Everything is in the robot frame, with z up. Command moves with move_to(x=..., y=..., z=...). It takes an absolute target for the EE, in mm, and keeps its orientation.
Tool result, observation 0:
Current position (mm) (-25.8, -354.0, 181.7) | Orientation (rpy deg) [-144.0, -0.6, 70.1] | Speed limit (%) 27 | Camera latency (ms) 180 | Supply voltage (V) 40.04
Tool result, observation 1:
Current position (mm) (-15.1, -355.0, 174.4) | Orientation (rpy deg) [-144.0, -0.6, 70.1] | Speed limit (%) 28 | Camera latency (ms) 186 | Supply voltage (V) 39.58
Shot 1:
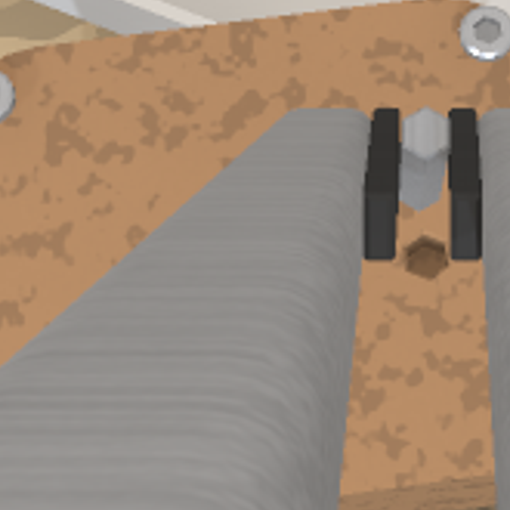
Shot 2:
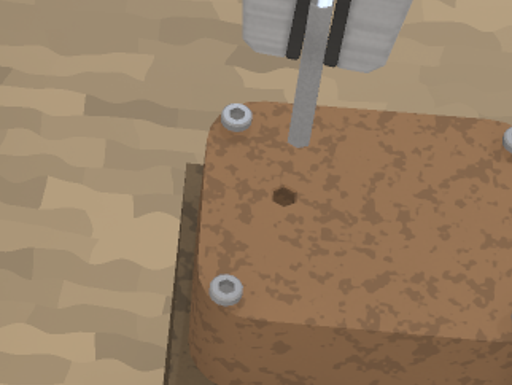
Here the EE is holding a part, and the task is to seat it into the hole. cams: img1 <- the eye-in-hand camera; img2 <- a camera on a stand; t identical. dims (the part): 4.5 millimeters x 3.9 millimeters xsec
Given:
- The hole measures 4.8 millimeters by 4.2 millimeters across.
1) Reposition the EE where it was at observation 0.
move_to(x=-25.8, y=-354.0, z=181.7)
